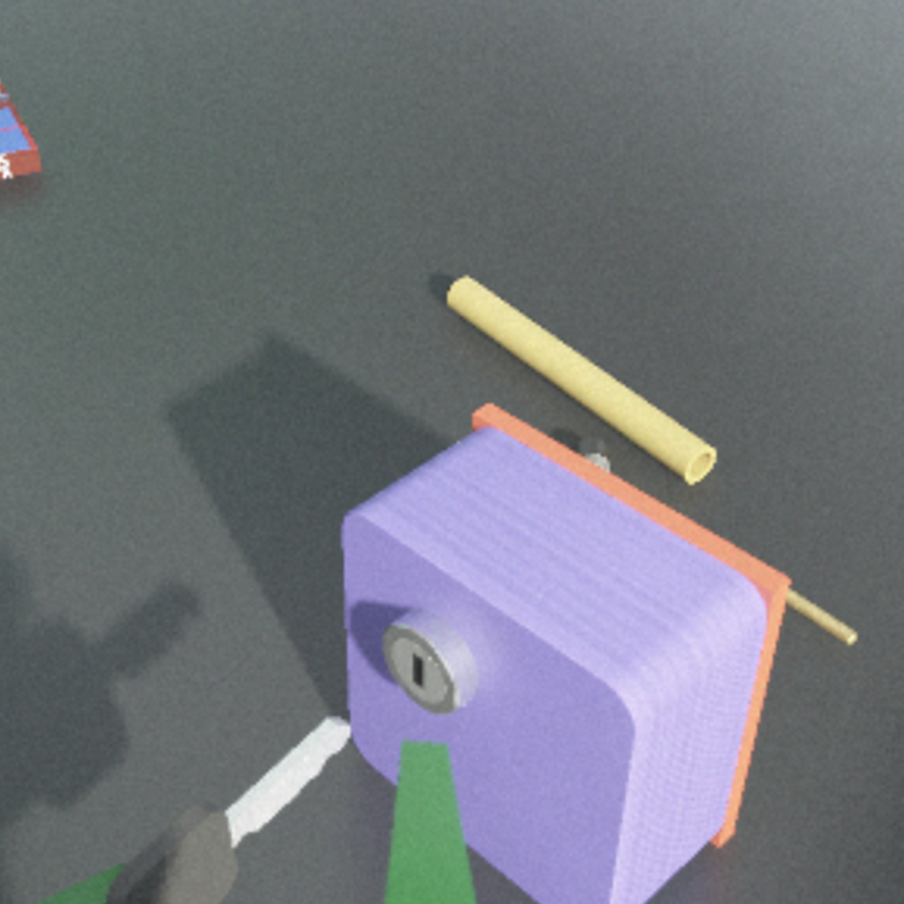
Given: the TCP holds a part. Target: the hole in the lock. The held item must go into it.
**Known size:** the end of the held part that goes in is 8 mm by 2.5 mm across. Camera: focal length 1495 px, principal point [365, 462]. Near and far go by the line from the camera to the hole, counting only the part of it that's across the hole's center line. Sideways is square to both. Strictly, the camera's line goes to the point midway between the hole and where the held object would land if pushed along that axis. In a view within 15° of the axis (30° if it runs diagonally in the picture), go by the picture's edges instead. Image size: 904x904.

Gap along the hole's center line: 19 mm
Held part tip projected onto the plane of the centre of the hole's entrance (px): [418, 671]
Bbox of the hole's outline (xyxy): [413, 652, 423, 689]
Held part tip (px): [345, 725]
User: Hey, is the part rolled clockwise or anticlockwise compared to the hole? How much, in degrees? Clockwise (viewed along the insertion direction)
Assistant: Hard to tell from this view: somewhere between 15° clockwise and 19° anticlockwise. I'd look again from closer, or from another side.
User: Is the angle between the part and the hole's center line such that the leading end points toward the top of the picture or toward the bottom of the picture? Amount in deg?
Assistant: Up, 6°
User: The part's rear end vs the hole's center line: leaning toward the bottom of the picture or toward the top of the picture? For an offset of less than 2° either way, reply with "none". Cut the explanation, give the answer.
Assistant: Down
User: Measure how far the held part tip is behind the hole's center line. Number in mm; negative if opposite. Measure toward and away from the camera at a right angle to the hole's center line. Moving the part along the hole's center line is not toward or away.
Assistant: 0
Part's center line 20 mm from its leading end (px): [268, 797]
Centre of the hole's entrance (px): [418, 671]
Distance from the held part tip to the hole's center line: 0 mm
